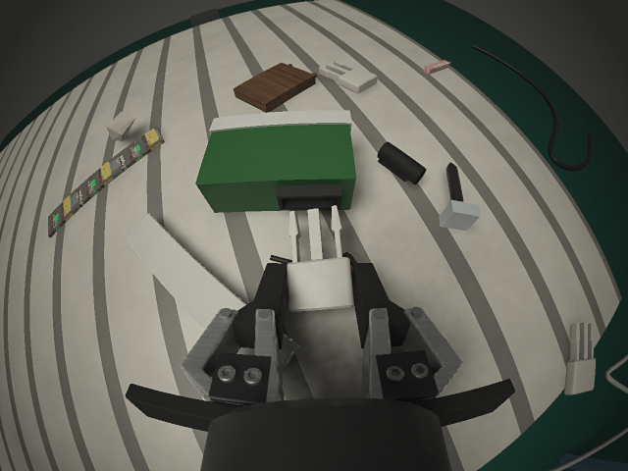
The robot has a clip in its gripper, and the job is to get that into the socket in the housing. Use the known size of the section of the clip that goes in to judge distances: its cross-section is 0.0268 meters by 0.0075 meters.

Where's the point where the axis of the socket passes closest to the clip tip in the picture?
x=309, y=208
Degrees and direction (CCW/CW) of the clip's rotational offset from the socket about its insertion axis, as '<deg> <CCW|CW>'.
7.8 CCW
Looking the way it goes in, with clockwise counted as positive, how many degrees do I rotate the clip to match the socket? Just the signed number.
+7.8
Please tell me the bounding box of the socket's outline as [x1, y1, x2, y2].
[281, 197, 337, 208]
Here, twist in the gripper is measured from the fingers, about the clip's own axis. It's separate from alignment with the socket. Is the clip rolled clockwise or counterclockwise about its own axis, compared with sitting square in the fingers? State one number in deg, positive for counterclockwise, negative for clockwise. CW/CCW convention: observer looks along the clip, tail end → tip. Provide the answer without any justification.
8.8
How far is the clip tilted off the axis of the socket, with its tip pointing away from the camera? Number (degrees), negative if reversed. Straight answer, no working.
-9.0
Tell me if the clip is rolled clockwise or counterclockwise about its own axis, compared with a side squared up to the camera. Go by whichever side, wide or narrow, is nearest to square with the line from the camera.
counterclockwise
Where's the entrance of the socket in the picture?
x=309, y=202
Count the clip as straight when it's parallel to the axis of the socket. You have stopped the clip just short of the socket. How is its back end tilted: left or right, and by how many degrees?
Right, 4.3°
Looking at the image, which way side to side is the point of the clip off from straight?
Left
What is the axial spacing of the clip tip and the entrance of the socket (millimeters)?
3.6
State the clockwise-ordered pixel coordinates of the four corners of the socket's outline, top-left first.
x=281, y=198, x=337, y=197, x=336, y=207, x=283, y=208
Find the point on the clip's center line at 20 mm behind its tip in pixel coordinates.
x=317, y=249
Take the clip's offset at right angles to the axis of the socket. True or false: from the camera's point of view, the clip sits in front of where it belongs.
False
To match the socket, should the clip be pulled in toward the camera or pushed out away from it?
Pulled in
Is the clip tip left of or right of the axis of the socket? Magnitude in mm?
2.3 mm right
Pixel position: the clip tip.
x=313, y=211
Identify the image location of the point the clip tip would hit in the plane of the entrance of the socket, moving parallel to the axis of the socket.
x=313, y=205
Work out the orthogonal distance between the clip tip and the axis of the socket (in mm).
3.2
